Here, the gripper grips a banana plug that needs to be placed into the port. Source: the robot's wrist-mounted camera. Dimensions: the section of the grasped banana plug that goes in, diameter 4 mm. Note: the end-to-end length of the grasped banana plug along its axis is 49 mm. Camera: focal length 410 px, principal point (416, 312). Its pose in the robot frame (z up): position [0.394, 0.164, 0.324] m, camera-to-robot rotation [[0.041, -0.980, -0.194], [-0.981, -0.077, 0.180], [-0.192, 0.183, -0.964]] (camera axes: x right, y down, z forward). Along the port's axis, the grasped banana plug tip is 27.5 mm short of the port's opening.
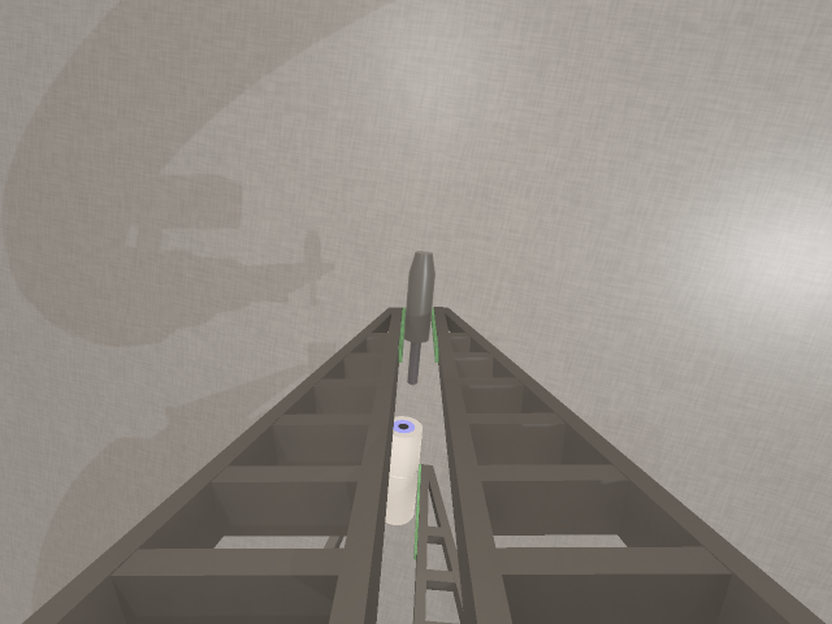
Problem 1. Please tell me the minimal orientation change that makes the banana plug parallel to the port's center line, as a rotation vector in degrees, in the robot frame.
[0, 0, 0]

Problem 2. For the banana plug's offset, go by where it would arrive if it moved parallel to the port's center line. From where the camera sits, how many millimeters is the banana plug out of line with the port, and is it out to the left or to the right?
2.0 mm, to the right

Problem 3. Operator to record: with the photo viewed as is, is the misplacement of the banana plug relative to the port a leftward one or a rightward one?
Rightward

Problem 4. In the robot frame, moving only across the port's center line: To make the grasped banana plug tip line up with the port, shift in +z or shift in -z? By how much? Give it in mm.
13.4 mm -z

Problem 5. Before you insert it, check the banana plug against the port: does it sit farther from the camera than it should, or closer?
Closer

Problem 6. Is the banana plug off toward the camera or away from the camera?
toward the camera

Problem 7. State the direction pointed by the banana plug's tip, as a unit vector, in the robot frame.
[-0.99, 0.06, -0.09]

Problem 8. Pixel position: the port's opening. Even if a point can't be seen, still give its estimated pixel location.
(403, 426)

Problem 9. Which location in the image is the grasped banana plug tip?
(412, 383)

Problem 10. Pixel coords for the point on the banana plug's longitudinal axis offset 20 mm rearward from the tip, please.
(416, 332)

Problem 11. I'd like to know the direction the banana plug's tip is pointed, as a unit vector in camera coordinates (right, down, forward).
[-0.08, 0.95, 0.29]

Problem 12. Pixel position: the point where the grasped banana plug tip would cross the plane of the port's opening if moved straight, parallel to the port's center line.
(406, 446)

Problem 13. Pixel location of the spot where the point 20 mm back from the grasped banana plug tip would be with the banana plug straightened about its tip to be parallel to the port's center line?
(416, 332)
